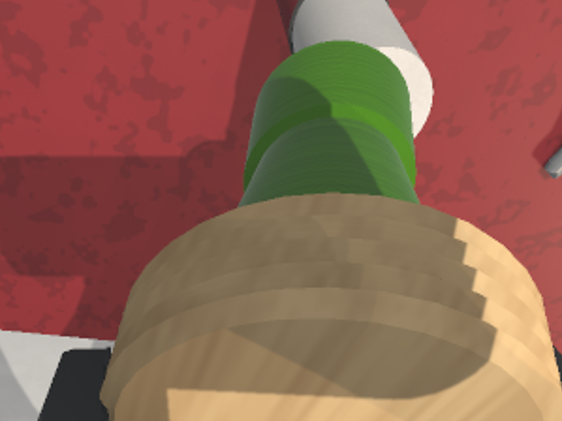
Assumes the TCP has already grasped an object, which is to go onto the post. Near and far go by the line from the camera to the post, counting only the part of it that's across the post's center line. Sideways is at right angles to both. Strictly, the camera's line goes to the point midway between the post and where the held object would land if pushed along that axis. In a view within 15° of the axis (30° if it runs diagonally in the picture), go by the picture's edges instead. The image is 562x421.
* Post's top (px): (373,109)
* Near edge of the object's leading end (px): (300,49)
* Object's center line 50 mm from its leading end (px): (320,310)
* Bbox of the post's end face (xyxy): [316, 47, 432, 163]
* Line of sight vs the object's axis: 30°
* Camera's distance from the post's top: 14.0 cm
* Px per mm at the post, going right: 5.5
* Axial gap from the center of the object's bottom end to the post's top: 6.2 mm
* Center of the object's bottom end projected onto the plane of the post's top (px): (325,106)

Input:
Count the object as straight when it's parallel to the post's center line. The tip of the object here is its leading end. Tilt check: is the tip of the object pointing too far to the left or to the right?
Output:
right

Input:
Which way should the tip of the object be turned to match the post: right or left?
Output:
Left

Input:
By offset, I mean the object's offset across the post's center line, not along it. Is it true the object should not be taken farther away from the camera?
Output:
No

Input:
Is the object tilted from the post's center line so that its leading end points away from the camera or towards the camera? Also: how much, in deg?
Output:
Towards, 1°

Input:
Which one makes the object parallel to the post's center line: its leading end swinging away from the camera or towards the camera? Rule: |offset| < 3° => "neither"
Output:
neither
